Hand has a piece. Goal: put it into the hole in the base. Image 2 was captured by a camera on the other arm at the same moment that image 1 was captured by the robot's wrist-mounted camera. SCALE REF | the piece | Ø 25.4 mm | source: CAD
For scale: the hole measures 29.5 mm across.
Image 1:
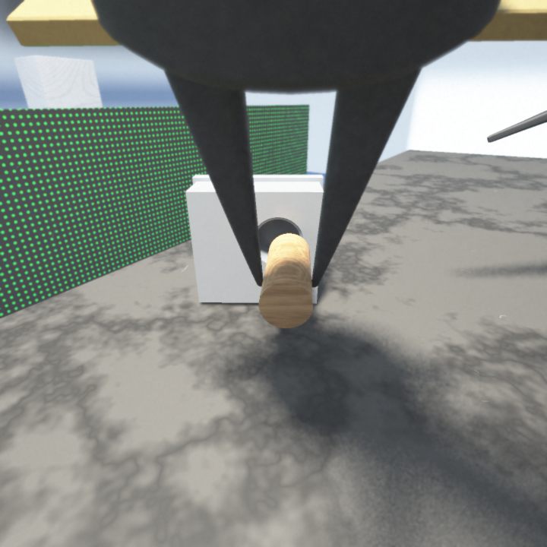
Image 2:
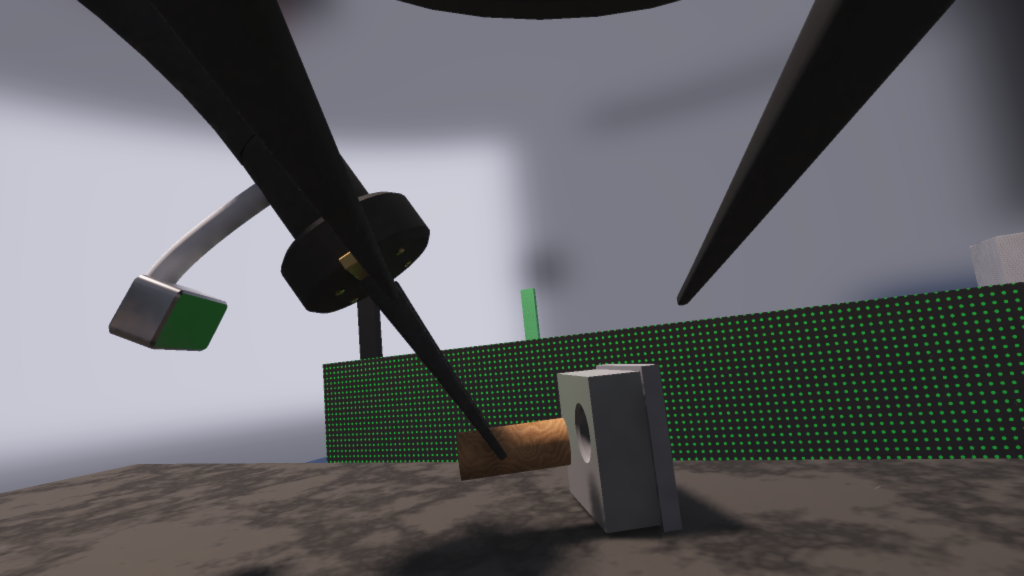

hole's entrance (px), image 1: (277, 242)
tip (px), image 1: (289, 252)
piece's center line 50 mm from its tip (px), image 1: (286, 295)
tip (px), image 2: (565, 441)
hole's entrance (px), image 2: (582, 432)
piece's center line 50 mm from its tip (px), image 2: (477, 453)
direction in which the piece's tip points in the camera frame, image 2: [0.99, -0.11, 0.09]
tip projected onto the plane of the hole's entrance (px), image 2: (586, 438)
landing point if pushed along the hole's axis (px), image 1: (289, 245)
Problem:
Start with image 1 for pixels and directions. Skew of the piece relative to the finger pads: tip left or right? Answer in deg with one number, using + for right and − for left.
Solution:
1
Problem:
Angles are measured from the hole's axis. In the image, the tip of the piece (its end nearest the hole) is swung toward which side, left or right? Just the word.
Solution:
right
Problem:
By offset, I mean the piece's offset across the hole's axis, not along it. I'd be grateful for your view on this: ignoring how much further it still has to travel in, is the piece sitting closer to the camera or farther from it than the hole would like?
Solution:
farther
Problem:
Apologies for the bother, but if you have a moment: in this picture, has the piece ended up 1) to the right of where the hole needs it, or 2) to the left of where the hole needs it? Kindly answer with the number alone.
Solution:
1
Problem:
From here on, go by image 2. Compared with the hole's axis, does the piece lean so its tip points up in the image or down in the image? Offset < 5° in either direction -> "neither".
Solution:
neither
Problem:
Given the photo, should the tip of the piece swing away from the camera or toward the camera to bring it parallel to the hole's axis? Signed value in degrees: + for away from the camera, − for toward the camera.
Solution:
3
